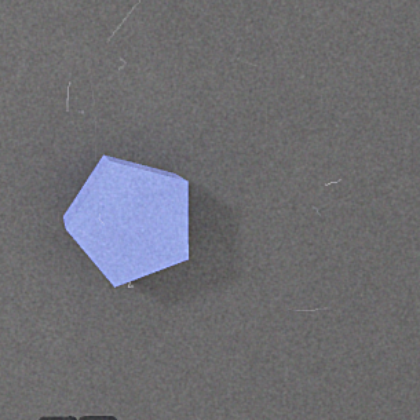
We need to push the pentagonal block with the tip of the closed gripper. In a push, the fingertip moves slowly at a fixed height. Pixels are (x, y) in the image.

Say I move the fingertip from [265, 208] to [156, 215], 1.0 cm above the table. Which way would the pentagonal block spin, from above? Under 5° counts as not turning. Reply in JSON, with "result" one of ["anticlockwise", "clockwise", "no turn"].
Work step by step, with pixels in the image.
In the image, it goes mostly left.
The center of mass is at [129, 218].
The push's line passes through the center of mass.
Pushing left, through the center of mass, slides it with almost no turn.
Answer: {"result": "no turn"}
